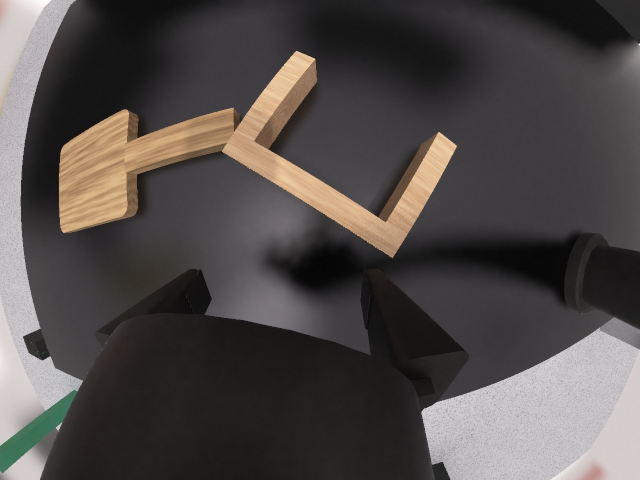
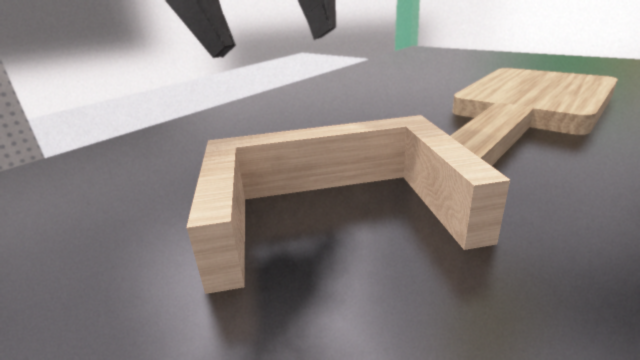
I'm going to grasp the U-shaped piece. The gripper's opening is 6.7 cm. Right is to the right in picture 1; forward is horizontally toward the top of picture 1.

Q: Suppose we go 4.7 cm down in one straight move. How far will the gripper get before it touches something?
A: All the way
